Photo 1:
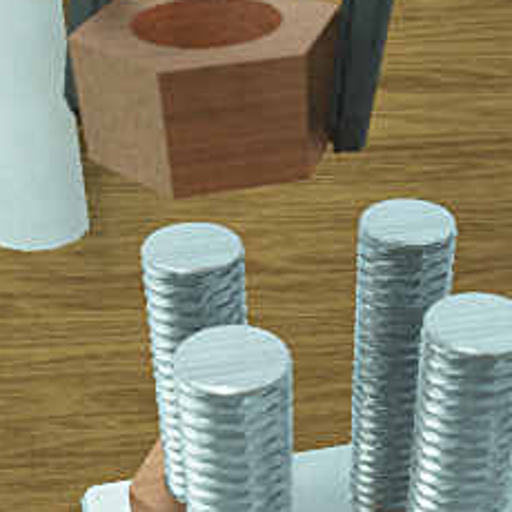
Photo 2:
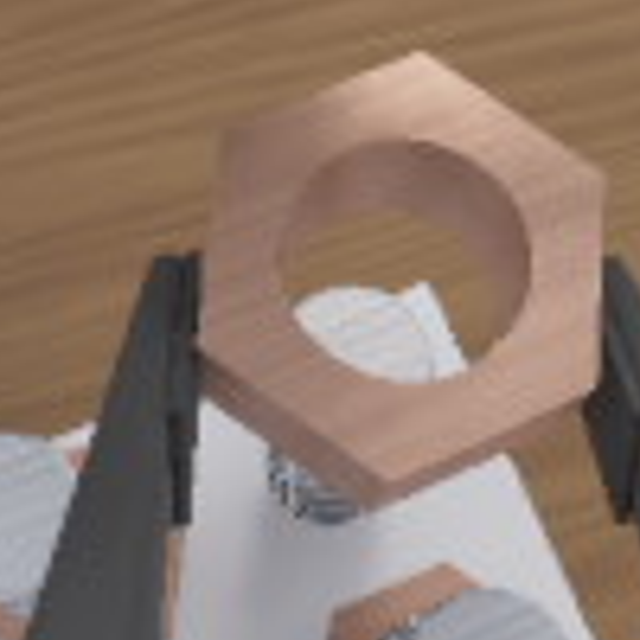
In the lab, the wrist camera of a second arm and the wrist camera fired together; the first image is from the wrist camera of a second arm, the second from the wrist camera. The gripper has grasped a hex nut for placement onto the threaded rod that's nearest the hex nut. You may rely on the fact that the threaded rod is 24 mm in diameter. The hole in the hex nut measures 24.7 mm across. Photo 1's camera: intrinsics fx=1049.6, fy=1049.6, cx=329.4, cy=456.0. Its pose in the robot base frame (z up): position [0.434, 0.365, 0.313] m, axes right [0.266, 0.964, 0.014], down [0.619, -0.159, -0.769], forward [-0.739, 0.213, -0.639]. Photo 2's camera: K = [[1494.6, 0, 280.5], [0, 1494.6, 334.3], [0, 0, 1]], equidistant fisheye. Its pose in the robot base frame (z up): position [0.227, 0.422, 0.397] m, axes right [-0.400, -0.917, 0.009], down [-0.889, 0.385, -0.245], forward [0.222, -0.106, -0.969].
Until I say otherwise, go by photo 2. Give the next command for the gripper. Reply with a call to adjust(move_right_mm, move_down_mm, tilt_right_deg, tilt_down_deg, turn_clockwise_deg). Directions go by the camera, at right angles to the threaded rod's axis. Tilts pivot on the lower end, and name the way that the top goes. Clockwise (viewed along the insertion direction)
adjust(-1.4, -4.1, -2, 1, 0)
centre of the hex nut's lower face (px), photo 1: (218, 142)
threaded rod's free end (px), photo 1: (231, 355)
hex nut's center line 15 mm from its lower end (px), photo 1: (209, 54)
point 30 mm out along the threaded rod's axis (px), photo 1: (224, 214)
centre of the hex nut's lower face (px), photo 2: (384, 316)
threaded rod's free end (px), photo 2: (351, 365)
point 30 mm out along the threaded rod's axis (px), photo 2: (365, 307)
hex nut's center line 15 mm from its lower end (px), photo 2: (400, 273)
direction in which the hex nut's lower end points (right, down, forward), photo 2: [-0.04, 0.27, 0.96]
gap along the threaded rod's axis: 41.5 mm
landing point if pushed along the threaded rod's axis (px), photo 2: (361, 394)
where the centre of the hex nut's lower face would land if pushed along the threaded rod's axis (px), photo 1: (229, 343)
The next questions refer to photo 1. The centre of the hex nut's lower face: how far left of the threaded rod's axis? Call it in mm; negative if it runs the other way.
0.3
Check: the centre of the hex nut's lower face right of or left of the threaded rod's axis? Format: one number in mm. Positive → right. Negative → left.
-0.3
